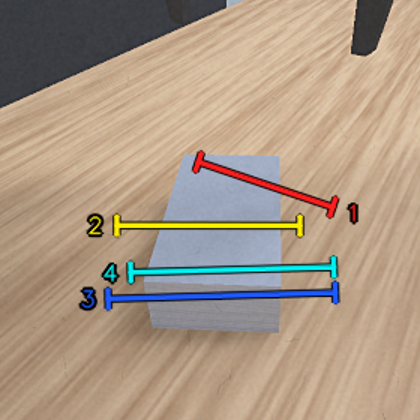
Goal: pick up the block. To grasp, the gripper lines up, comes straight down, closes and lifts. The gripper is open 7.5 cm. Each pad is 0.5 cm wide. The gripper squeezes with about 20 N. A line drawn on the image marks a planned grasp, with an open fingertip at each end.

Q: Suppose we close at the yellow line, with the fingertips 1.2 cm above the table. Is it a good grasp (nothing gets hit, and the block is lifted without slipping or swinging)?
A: Yes
